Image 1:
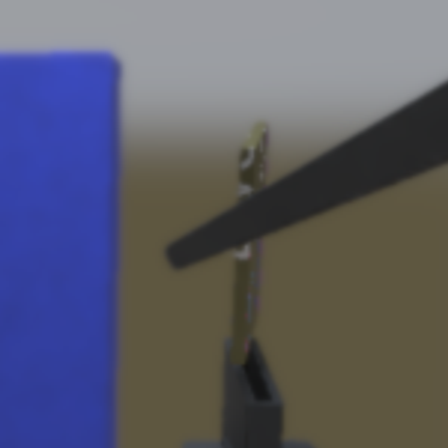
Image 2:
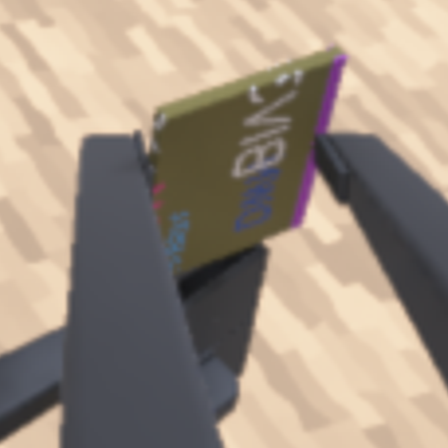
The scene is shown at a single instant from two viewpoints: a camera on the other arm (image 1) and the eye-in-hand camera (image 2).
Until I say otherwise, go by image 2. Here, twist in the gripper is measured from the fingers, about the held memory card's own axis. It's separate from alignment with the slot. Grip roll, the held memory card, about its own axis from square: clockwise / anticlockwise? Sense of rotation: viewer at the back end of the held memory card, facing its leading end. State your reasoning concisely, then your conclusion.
Across its leading end, its midline runs from (134, 283) to (298, 220)
Square in the fingers, that would run from (123, 249) to (312, 253)
So it's rolled about 25° anticlockwise
Answer: anticlockwise
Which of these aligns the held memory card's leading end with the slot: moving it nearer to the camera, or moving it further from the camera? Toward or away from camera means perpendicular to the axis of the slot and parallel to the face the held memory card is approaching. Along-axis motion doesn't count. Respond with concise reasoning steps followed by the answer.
Image 2: leading end at (218, 251), slot at (180, 291)
Image 1: leading end at (245, 338), slot at (252, 368)
Let g be the gap along the axis, d the offset away from image 2's camera, and s the offset to the right in image 2
s ≈ 3.8 mm
In image 2 it looks 5.7 mm out along the axis: 0.58 g + 0.81 d - 0.01 s = 5.7
In image 1 it looks 4.8 mm out along the axis: 0.93 g + 0.25 d + 0.27 s = 4.8
Solving: g = 2.7 mm, d = 5.2 mm
Answer: nearer
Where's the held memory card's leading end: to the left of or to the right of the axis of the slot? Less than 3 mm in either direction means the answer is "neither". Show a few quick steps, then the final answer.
Leading end at (218, 251), slot at (180, 291)
Gap along the axis ≈ 2.6 mm
Pushed straight in, it lands at (215, 263)
Its miss has a component of 30.5 px to the right
Scale that way ≈ 8.03 px/mm
Offset = 30.5 / 8.03 = 3.8 mm
Answer: right
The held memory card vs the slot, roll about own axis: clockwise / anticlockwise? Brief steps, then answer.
Across its leading end, its midline runs from (134, 283) to (298, 220)
Matched to the slot, that would run from (148, 299) to (284, 205)
So it's rolled about 14° clockwise
Answer: clockwise
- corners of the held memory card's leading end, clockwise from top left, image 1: (246, 313), (258, 314), (244, 365), (229, 363)
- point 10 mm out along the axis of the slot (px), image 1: (254, 306)
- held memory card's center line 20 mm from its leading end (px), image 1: (251, 213)
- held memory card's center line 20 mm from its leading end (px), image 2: (239, 149)
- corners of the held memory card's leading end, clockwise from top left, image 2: (130, 276), (293, 214), (302, 226), (138, 289)
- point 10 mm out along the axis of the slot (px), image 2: (187, 242)
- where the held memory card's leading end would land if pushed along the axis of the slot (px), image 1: (244, 353)
